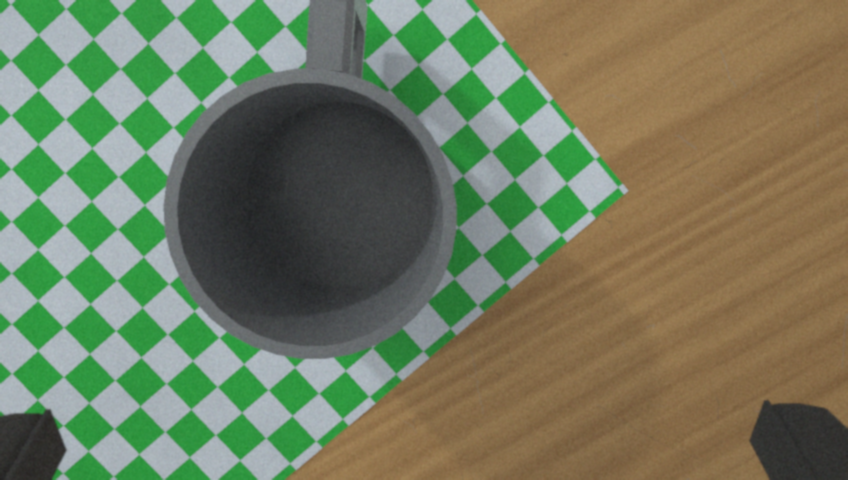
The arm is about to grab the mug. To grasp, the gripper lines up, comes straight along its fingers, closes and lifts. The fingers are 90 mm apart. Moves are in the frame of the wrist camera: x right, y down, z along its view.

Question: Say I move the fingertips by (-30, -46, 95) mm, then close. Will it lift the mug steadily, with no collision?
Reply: Yes

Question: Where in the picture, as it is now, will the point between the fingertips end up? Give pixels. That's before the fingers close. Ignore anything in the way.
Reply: (303, 155)

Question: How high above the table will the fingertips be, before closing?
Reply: 76 mm

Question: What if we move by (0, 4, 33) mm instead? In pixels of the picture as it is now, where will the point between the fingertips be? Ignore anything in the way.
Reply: (414, 396)
